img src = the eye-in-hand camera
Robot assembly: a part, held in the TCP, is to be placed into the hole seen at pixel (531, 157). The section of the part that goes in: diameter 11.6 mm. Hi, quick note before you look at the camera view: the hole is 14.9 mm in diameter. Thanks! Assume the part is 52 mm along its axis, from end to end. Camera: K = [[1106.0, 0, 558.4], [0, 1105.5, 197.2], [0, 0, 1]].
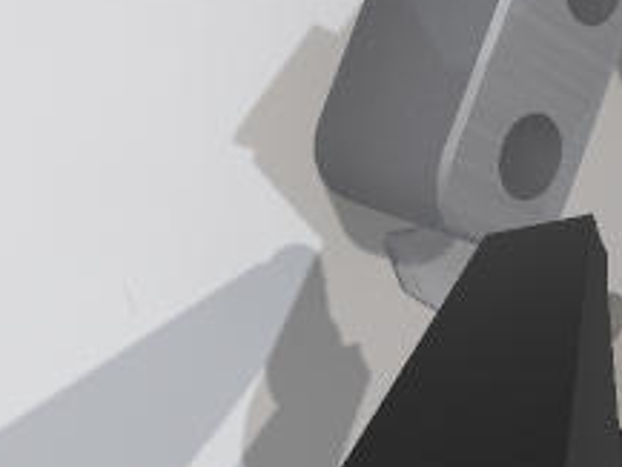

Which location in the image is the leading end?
[390, 239]

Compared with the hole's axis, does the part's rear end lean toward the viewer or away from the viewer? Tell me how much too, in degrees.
Toward, 4°

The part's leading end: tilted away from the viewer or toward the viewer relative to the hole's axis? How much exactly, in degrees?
Away, 4°

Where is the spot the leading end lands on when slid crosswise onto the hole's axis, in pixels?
[532, 157]

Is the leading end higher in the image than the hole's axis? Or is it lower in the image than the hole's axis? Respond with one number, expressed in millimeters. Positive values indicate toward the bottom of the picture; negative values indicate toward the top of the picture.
18.9

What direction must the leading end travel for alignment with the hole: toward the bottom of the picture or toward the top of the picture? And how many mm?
Up, 18.9 mm

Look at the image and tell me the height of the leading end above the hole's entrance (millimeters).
0.2 mm

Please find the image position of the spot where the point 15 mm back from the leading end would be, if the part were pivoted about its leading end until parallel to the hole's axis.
[457, 264]

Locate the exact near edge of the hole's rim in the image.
[502, 146]

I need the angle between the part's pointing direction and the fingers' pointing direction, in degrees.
45°

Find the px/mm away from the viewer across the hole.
4.1

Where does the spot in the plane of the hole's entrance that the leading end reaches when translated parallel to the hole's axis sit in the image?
[389, 239]

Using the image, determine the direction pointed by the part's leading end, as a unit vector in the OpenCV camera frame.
[-0.66, -0.27, 0.70]

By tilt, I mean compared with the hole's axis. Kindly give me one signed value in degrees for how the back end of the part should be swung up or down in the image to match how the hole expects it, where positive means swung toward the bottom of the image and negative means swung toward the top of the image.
-5°

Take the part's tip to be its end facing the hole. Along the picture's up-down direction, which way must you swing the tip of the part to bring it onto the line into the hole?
Downward

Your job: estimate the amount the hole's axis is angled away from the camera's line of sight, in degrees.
47°

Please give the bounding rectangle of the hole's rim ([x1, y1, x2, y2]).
[499, 112, 561, 200]

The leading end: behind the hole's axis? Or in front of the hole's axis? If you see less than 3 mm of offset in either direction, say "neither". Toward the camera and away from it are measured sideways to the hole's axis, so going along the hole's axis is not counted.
In front

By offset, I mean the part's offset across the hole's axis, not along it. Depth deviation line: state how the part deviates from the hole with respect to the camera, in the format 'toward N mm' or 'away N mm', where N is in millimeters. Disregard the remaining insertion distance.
toward 24.4 mm

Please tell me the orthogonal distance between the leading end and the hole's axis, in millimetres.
30.8 mm
